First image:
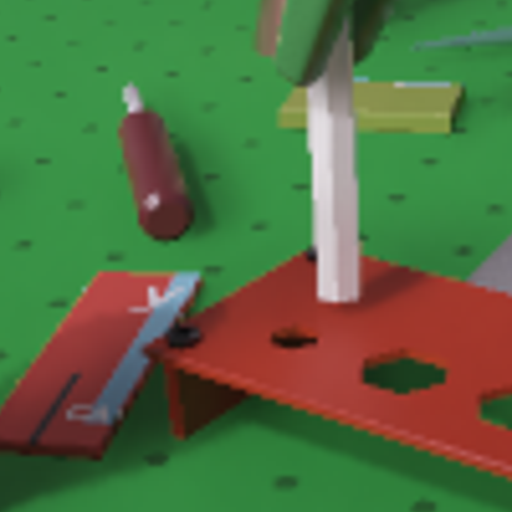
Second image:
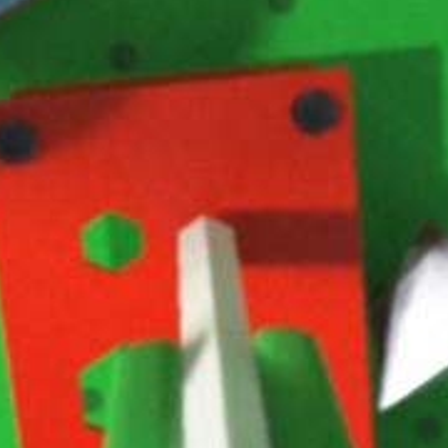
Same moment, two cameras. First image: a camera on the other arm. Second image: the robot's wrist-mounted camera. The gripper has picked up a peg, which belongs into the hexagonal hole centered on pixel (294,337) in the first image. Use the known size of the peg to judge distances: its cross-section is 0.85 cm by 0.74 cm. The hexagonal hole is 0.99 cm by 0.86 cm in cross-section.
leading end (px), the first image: (340, 295)
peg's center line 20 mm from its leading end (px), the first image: (335, 194)
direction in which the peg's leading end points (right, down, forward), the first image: [0.02, 0.88, 0.47]
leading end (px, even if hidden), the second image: (206, 243)
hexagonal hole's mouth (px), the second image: (112, 243)
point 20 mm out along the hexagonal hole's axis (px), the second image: (106, 293)
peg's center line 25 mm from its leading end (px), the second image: (213, 308)
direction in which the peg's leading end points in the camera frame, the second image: [-0.06, -0.26, 0.96]
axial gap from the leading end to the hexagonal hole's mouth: 2.8 mm
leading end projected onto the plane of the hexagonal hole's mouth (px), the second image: (206, 237)
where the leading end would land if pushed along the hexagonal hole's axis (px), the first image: (341, 309)
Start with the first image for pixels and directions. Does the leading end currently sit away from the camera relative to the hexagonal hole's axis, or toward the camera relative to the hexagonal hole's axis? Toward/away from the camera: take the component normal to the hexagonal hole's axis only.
away
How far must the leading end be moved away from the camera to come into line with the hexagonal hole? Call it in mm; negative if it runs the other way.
-10.0
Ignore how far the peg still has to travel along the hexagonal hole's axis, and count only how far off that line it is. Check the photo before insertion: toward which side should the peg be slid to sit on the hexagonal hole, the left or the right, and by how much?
The left, 8.6 mm
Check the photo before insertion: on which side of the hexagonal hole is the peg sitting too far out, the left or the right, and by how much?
The right, 8.6 mm
